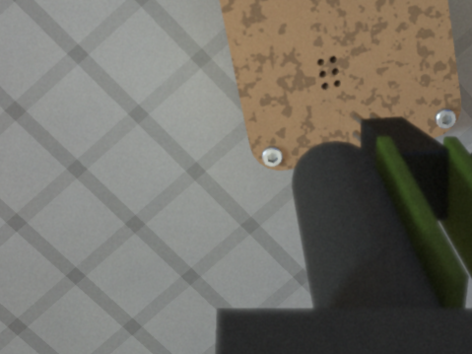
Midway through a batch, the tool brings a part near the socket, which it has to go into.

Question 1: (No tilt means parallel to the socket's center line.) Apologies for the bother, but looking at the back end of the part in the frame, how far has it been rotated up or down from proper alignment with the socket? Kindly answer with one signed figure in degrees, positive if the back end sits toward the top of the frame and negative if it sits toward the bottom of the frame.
+5°

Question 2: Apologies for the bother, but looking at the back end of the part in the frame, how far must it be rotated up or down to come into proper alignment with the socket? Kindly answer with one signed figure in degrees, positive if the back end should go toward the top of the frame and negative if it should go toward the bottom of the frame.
-5°

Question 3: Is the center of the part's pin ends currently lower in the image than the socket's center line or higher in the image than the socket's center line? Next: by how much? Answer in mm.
Higher, 1.0 mm

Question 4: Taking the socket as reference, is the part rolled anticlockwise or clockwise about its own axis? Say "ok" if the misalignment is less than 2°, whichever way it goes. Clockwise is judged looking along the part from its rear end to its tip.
Clockwise

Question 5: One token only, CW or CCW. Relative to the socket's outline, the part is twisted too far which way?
CW
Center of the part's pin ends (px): [364, 132]
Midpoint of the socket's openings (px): [329, 73]
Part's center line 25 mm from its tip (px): [425, 187]
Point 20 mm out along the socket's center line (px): [349, 100]
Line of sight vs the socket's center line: 23°
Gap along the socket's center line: 40.4 mm
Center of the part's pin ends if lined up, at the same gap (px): [377, 137]
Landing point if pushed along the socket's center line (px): [319, 69]
